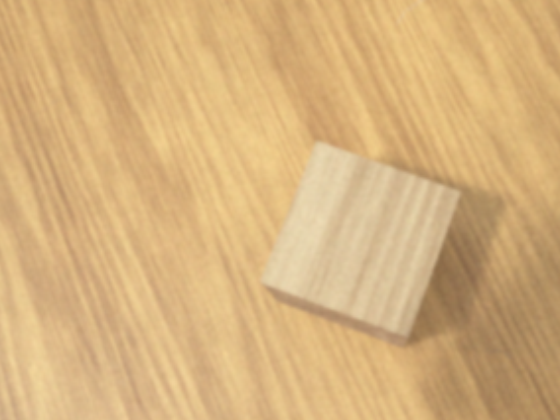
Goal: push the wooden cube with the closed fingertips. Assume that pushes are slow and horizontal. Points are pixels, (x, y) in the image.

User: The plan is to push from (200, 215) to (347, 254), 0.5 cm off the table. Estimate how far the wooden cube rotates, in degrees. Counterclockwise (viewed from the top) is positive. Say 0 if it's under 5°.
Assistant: 0
